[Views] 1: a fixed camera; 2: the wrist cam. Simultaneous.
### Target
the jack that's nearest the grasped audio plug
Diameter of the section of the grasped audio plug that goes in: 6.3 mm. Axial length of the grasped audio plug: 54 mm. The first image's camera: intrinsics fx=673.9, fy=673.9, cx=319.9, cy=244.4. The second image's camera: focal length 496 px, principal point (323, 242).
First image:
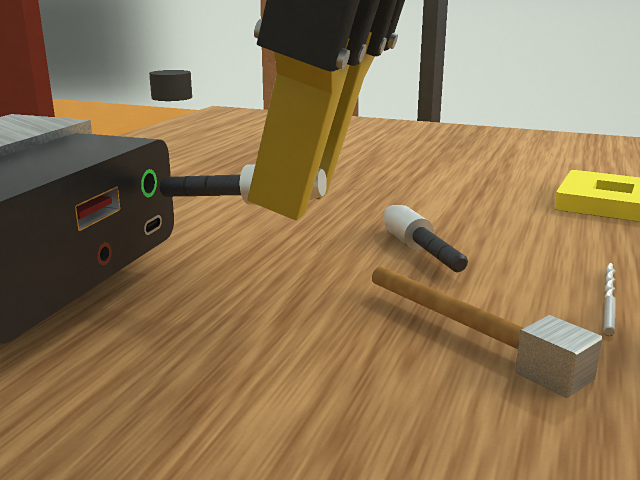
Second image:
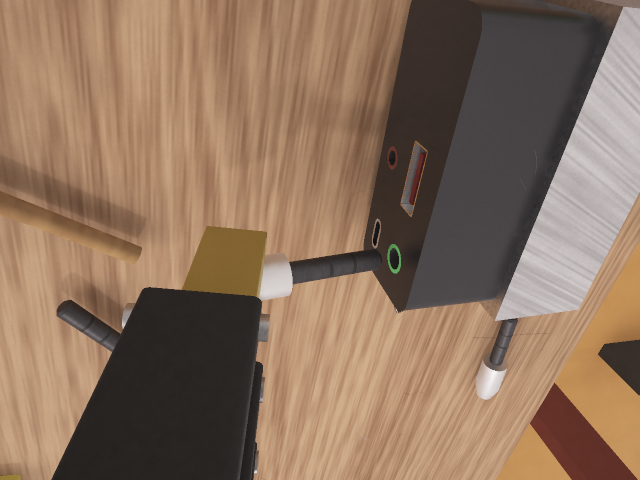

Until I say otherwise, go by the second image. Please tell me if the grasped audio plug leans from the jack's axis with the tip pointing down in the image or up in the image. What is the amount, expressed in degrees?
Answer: up, 4 deg
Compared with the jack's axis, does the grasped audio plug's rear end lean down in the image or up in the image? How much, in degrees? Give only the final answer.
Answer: down, 4 deg
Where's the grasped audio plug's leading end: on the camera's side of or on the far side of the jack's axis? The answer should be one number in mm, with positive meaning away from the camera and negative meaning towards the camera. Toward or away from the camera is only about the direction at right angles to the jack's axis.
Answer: 1
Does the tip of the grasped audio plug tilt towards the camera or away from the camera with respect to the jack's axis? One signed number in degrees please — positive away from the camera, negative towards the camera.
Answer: 5
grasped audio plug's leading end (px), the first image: (163, 186)
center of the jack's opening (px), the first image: (149, 183)
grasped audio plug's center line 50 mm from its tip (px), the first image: (310, 182)
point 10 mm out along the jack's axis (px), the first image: (176, 186)
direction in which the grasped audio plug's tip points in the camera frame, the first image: [-0.94, -0.01, 0.34]
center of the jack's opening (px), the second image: (394, 258)
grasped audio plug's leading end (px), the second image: (378, 258)
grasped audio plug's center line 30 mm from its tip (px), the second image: (284, 274)
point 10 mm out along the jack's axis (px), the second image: (363, 261)
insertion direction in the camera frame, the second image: [0.95, -0.07, 0.31]
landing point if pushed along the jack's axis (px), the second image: (393, 257)
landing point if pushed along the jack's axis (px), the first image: (149, 185)
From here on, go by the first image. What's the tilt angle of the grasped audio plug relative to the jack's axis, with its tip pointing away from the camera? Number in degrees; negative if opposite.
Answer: 2
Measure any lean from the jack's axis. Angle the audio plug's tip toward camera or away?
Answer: toward
